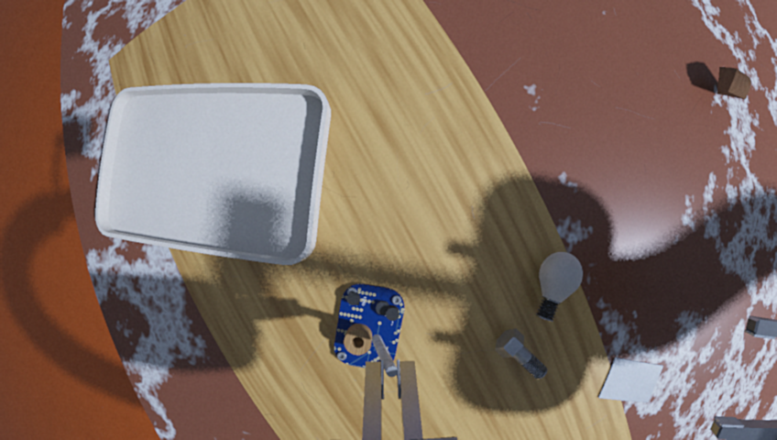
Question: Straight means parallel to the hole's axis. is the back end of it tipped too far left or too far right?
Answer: right

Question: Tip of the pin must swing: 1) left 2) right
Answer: 2

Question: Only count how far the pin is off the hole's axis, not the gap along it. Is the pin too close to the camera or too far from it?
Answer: Too close

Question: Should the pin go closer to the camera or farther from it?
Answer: Farther

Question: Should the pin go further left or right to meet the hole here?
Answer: left

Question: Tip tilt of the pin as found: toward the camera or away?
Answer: As found, the tip is tilted 2° away from the camera.

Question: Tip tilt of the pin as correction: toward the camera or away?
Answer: As correction, the tip should be tilted 2° toward the camera.

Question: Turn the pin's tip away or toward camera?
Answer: toward
